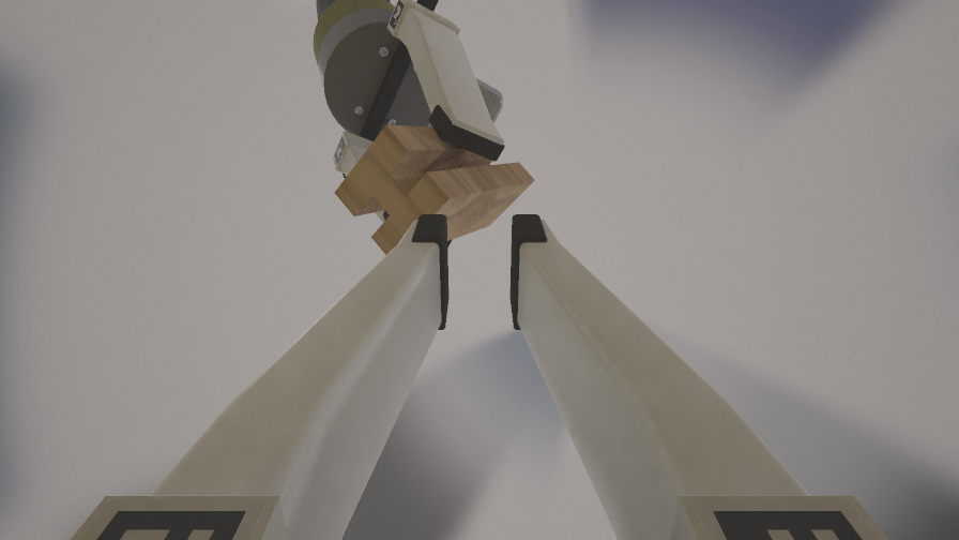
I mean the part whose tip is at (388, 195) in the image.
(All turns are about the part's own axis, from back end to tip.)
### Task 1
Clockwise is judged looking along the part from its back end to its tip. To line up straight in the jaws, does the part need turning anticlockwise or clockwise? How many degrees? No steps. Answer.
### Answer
Clockwise, 14°

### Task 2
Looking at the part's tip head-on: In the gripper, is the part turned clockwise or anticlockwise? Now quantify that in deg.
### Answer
Clockwise, 14°

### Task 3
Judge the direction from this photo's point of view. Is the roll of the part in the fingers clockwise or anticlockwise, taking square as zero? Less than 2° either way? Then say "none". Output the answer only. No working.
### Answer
Clockwise

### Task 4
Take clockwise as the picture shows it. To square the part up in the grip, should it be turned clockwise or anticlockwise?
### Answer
Anticlockwise
